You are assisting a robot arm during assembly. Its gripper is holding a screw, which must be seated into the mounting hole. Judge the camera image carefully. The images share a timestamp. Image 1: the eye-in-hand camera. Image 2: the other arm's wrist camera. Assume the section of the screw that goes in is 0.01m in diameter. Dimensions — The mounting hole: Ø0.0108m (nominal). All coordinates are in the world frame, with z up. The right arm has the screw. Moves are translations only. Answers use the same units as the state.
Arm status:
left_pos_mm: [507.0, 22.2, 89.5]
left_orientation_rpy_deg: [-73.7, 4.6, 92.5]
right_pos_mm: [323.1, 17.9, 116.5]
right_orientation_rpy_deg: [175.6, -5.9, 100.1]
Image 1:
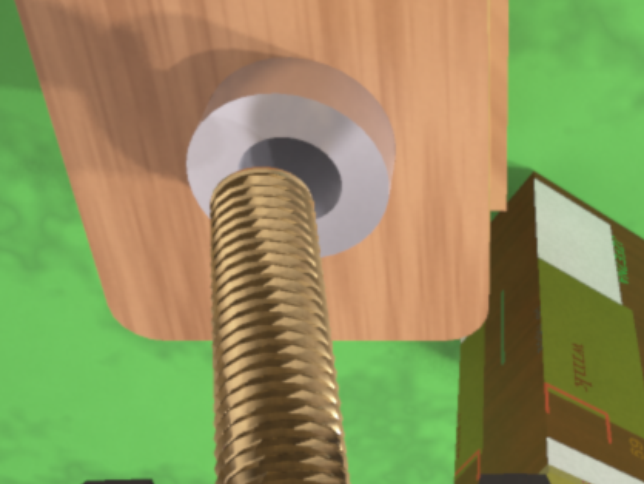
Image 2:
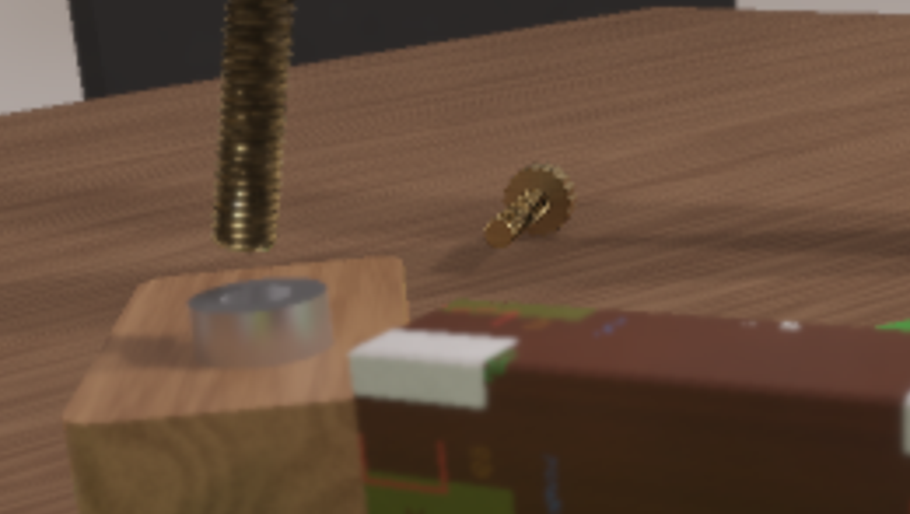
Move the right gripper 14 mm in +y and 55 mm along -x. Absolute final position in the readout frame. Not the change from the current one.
[268.1, 31.9, 116.5]

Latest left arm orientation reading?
[-73.7, 4.6, 92.5]
